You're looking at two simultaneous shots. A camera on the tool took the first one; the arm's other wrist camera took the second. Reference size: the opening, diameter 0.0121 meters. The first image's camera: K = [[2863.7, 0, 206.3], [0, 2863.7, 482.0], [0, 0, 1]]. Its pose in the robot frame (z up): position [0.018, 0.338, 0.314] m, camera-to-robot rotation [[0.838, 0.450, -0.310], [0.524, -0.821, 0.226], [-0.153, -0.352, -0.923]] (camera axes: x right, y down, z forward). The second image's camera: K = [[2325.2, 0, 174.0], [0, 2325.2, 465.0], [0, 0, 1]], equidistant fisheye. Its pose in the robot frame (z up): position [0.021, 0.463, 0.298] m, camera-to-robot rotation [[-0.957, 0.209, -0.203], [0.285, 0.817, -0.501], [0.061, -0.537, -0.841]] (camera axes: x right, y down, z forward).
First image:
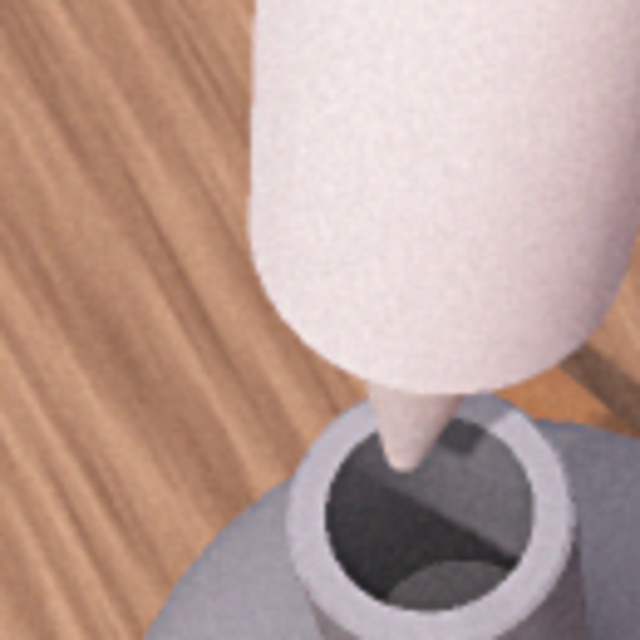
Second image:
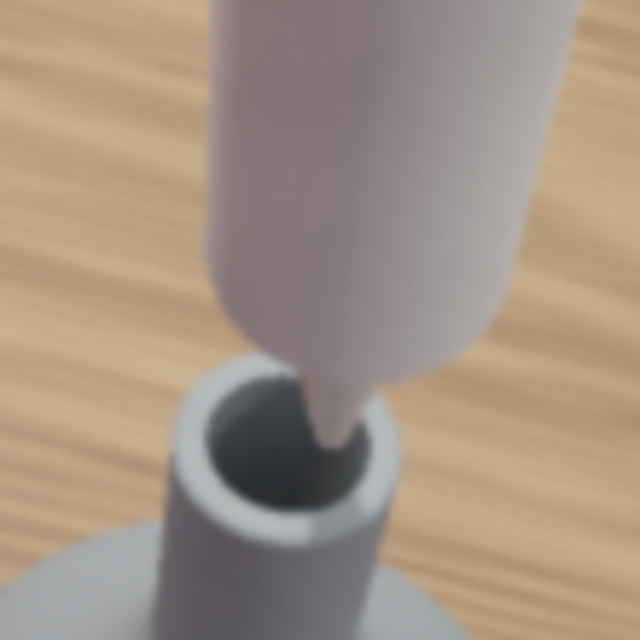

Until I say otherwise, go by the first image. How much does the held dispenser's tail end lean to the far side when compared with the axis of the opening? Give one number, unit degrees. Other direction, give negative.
1.3
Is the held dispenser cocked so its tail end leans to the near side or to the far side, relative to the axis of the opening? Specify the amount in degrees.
far side, 1.3°
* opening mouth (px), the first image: (429, 512)
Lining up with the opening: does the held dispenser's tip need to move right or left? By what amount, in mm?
right, 1 mm
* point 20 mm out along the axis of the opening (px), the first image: (397, 378)
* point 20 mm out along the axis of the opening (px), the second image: (320, 273)
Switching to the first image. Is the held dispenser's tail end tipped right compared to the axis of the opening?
yes
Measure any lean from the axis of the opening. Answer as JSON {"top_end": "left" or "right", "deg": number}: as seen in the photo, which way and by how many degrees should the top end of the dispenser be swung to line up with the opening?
{"top_end": "left", "deg": 9.2}
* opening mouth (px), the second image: (288, 443)
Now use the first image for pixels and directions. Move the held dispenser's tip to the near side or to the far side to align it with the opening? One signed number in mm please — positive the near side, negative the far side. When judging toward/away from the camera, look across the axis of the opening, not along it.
3
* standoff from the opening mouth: 3 mm
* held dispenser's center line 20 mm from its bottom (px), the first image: (429, 288)
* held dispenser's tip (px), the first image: (404, 453)
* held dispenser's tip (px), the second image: (331, 434)
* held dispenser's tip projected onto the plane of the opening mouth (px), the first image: (409, 470)
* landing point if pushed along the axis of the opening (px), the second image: (326, 455)
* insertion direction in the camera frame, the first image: [0.15, 0.35, 0.92]
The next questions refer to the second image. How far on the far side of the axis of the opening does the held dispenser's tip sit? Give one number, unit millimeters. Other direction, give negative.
0
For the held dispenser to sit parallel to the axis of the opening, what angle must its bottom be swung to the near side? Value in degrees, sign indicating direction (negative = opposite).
9.1
